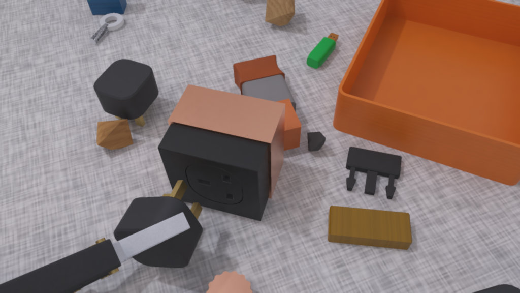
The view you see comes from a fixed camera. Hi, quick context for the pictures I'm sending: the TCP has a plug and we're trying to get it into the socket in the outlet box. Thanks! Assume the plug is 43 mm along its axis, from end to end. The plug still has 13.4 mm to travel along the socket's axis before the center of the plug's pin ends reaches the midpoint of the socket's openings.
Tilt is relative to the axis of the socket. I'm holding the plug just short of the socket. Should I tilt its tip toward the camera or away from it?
Toward the camera.
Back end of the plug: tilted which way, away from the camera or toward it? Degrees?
Toward the camera, 7°
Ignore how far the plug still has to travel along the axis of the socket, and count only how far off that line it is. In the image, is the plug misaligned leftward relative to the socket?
Yes
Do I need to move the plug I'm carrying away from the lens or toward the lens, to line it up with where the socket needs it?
I need to move it toward the lens.
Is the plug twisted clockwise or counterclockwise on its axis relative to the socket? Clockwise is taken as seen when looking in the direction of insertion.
counterclockwise
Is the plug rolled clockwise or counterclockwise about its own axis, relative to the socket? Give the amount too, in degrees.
counterclockwise, 22 deg
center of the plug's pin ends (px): x=179, y=194
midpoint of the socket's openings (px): x=214, y=185
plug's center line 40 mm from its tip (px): x=152, y=245
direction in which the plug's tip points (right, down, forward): [0.27, -0.69, 0.67]
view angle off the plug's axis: 58 deg
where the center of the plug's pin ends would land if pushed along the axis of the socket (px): x=186, y=178
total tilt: 7 deg
